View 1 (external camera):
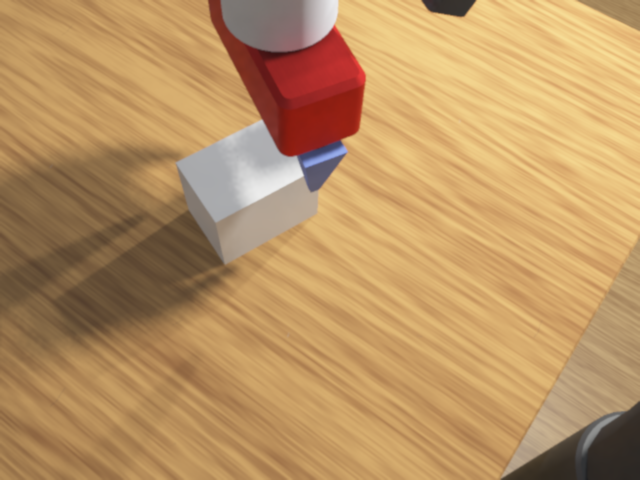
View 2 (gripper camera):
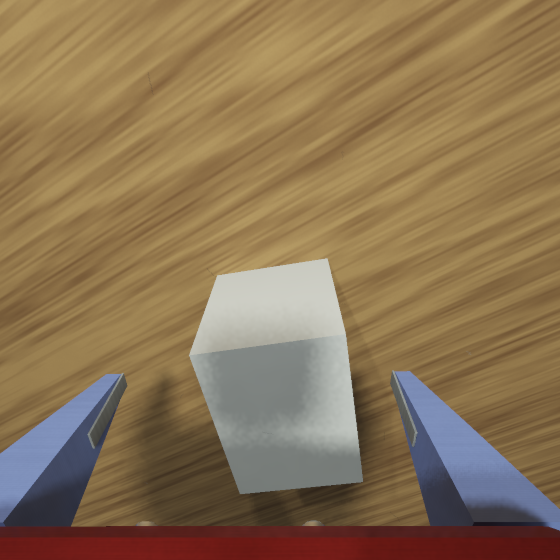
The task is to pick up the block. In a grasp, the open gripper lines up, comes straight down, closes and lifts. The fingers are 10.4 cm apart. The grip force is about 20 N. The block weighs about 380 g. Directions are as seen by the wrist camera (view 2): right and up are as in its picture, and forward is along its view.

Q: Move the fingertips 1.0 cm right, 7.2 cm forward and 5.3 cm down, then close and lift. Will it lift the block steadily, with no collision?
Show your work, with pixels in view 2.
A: Open fingertips: (194, 435) and (371, 434)
Their height above the table: 3.9 cm
Way in: clear.
The fingers overlap it by 3.2 cm from their tips.
Width at the pads: 6.3 cm
Once gripped, the pads press on it about 5° from head-on.
Weight: about 380 g
Center of mass: (285, 371), 4.5 cm horizontally from the middle of where it's gripped
The pads can hold that.
Answer: Yes
